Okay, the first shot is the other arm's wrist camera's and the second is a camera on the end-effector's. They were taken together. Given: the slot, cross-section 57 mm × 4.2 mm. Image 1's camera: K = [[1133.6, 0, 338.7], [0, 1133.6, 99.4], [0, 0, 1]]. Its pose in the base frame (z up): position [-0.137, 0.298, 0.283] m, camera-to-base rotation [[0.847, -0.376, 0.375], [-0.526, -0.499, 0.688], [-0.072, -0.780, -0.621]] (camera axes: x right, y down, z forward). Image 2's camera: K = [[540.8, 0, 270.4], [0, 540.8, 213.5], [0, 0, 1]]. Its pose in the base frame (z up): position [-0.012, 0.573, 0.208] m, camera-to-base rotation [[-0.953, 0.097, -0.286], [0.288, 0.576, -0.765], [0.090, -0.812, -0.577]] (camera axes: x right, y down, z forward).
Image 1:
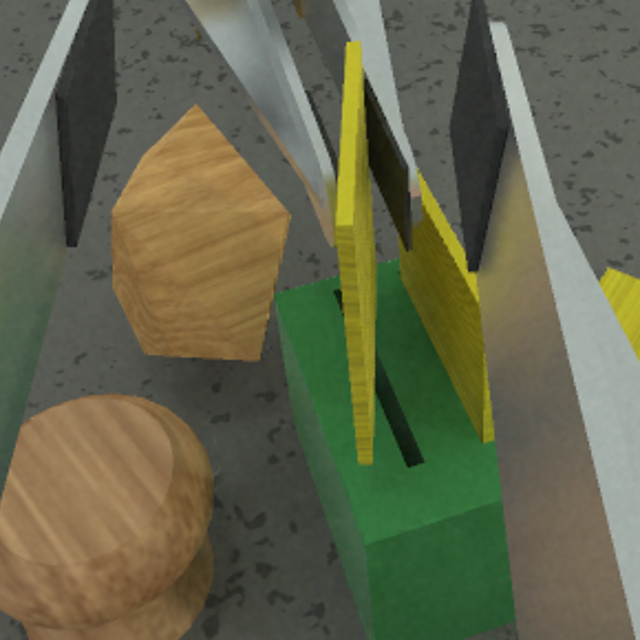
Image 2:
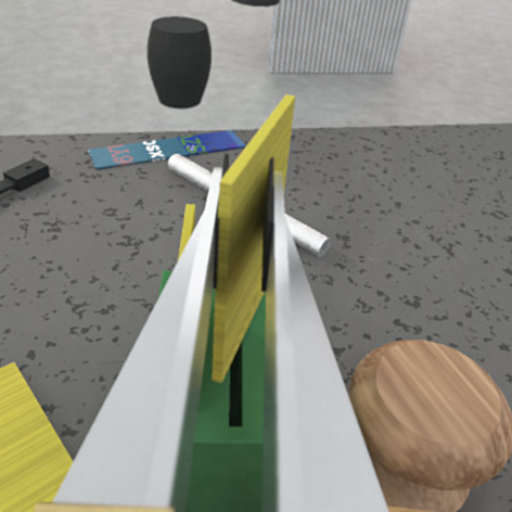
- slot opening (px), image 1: [375, 370]
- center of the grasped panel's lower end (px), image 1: [368, 360]
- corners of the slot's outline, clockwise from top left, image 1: [332, 290], [347, 286], [425, 462], [407, 468]
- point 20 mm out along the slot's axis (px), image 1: [370, 316]
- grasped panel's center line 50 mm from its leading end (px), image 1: [355, 207]
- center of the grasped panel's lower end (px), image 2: [247, 319]
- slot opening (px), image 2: [236, 353]
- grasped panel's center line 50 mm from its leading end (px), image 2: [257, 200]
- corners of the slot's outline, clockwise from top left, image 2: [231, 296], [242, 296], [242, 426], [228, 426]
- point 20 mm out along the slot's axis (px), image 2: [239, 313]
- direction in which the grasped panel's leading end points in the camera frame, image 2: [-0.09, 0.81, 0.58]
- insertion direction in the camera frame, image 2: [-0.09, 0.81, 0.58]
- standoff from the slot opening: 11 mm
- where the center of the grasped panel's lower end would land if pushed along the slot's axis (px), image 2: [244, 341]
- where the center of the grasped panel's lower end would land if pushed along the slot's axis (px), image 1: [370, 391]

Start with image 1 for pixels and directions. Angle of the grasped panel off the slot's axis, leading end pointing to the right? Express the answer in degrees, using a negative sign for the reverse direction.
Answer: 0

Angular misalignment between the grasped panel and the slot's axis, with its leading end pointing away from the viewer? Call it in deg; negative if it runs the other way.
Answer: 0

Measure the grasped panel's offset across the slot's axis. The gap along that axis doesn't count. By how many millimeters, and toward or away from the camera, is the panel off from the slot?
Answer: 6 mm toward the camera.

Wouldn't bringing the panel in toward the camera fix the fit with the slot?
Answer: No

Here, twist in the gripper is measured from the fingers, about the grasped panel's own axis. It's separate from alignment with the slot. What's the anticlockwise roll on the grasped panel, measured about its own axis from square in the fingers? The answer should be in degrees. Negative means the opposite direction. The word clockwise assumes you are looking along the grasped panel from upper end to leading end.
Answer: -17

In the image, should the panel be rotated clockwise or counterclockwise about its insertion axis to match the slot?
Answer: counterclockwise

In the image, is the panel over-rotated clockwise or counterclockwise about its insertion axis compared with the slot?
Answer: clockwise

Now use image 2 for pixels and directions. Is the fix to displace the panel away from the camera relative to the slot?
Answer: No

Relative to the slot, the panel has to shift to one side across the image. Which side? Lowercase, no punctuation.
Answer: left

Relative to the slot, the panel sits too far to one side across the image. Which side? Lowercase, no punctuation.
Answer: right
